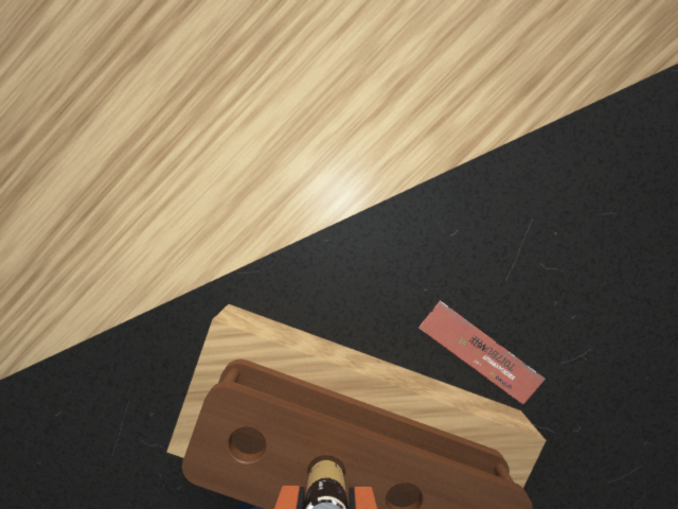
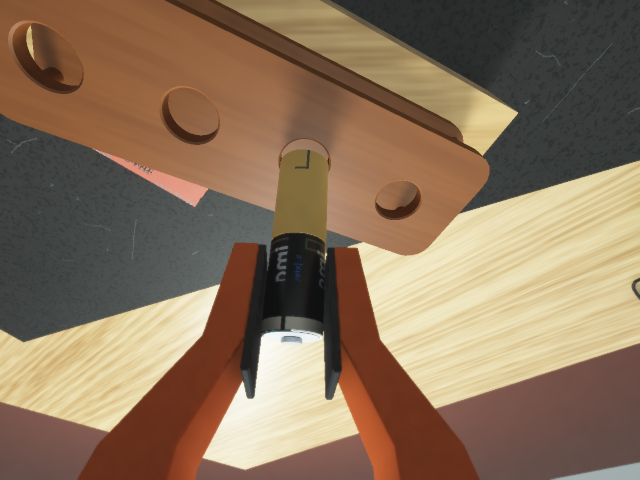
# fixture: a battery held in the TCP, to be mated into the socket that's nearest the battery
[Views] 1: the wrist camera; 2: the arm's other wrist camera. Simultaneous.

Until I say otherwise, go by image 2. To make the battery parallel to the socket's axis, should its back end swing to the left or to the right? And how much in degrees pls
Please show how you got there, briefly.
Tip at x=304, y=165
50 mm back along its center line: x=291, y=337
If it were straight, that would be at x=300, y=296
The difference has a component of 9.1 px to the left
At about 4.91 px/mm, that's 9.1 / 4.91 = 1.9 mm
Its back end leans asin(1.9 / 50) = 2° that way, so its tip points to the right
=> 2° right
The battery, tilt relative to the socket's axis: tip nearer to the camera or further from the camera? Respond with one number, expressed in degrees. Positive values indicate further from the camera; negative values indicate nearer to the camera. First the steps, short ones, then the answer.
If it were straight, the battery would be seen about 28° from end-on
It's seen about 50° from end-on
Its back end leans 50 - 28 = 22° further from the camera, so its tip points nearer to the camera
=> -22
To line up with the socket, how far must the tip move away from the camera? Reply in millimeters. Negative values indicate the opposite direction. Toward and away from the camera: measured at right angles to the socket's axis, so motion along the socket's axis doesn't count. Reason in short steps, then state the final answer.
Image 2: tip at x=304, y=165, socket at x=304, y=163
Image 1: tip at x=326, y=479, socket at x=326, y=473
Let g be the gap along the axis, d the offset away from image 2's camera, and s the offset to the right in image 2
s ≈ 0.0 mm
In image 2 it looks 0.5 mm out along the axis: 0.46 g + 0.89 d = 0.5
In image 1 it looks 2.1 mm out along the axis: 0.59 g - 0.81 d + 0.05 s = 2.1
Solving: g = 2.5 mm, d = -0.7 mm
=> 0.7
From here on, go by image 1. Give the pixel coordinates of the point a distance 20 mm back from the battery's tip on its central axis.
x=326, y=495
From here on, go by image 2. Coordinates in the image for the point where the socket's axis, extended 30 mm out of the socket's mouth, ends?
x=303, y=223
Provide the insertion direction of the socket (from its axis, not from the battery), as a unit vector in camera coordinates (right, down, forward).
[-0.02, -0.65, 0.76]
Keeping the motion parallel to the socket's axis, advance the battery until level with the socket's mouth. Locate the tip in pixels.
x=304, y=161
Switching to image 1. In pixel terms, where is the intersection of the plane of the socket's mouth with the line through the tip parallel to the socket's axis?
x=326, y=475
